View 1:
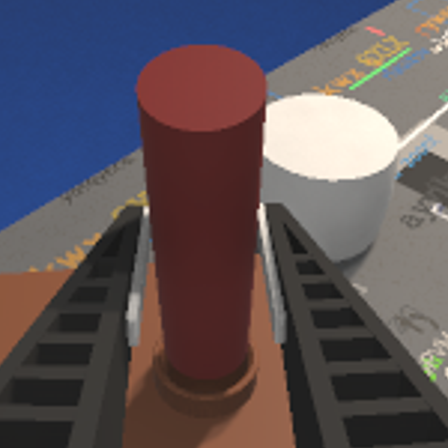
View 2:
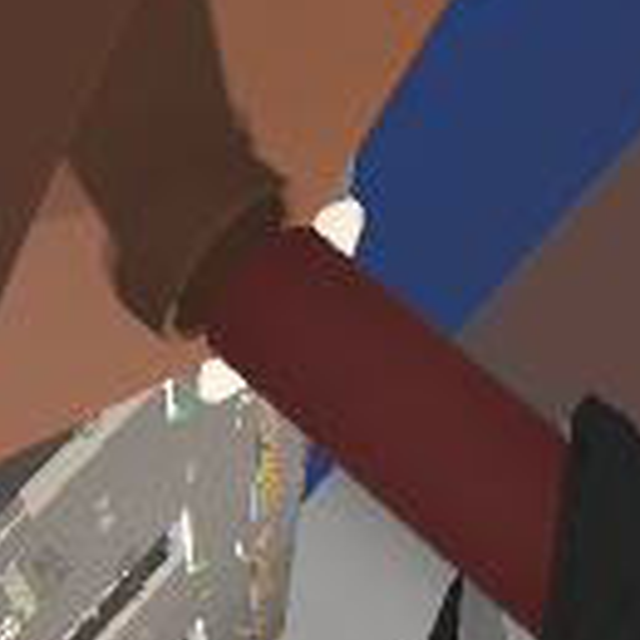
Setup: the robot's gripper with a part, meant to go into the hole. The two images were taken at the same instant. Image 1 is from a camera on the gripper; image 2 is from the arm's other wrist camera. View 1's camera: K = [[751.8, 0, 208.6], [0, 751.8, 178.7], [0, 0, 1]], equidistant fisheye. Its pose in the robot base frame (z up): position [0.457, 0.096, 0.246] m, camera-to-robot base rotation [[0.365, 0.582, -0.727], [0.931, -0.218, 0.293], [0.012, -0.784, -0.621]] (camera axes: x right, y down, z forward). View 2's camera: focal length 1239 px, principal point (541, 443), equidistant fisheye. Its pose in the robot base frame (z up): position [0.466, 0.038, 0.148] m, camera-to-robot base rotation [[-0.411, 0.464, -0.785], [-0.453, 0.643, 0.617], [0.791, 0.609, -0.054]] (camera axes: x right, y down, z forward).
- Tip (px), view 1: (206, 341)
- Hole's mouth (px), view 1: (205, 355)
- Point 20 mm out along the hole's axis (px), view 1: (206, 303)
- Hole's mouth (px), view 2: (235, 267)
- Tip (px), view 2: (266, 292)
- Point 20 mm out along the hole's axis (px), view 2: (348, 356)
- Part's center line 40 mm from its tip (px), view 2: (487, 482)
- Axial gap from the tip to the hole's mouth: 5.6 mm
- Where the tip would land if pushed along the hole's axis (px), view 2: (234, 267)
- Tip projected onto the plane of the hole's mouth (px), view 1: (206, 355)
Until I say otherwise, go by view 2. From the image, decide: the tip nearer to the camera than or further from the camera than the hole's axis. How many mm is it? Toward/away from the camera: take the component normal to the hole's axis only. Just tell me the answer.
0.0 mm
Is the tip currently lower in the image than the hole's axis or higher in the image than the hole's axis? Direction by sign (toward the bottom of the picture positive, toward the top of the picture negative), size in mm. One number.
0.1
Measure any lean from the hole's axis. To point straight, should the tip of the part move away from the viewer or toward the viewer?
toward
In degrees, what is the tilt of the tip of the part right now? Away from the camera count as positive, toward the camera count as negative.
+10°
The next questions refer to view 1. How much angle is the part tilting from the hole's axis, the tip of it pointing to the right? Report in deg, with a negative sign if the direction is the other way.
1
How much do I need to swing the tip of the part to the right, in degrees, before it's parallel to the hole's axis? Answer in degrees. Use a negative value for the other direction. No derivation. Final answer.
-1
